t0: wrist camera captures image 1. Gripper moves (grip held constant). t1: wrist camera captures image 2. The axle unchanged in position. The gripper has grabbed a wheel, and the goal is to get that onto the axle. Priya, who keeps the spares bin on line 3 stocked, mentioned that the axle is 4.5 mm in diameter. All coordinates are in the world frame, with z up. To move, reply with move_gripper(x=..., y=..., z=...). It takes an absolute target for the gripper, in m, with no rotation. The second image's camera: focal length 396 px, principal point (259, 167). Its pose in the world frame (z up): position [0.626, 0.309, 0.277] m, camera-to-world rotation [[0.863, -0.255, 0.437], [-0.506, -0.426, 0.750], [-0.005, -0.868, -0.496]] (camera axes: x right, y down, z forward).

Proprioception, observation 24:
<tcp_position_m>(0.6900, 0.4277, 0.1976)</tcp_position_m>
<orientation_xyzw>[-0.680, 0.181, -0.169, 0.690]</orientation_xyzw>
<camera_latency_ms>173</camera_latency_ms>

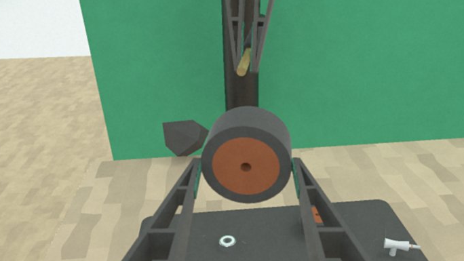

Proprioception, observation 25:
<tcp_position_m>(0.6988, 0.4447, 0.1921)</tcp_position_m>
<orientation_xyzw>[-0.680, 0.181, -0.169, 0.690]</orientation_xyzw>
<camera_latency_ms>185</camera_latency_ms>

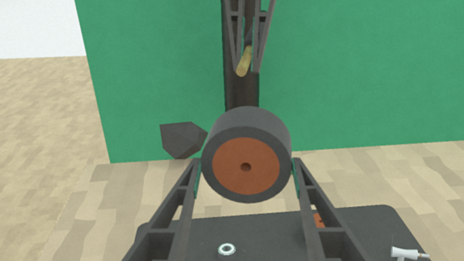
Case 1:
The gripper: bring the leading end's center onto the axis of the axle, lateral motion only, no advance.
move_gripper(x=0.6960, y=0.4462, z=0.2262)
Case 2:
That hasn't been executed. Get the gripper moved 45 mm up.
move_gripper(x=0.6988, y=0.4447, z=0.2371)
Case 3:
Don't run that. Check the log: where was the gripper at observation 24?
(0.6900, 0.4277, 0.1976)
